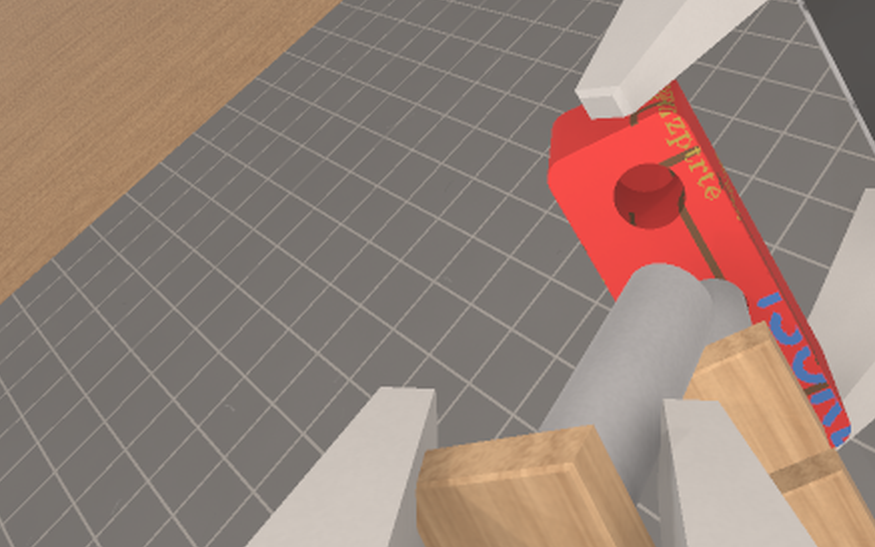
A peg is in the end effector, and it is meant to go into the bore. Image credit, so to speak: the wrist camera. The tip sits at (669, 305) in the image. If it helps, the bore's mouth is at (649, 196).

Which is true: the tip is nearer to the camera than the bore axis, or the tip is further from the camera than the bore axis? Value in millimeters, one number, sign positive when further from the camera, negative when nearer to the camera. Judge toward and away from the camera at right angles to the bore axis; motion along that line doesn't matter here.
-8.0
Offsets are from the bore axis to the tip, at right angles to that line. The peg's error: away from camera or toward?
Toward the camera.
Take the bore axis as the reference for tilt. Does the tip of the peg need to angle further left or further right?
Further left
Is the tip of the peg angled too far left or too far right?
Too far right
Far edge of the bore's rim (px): (653, 229)
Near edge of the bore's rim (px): (645, 163)
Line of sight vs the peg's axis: 39°
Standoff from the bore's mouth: 49.4 mm
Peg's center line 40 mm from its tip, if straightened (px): (700, 524)
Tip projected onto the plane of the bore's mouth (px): (649, 159)
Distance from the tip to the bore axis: 8.0 mm
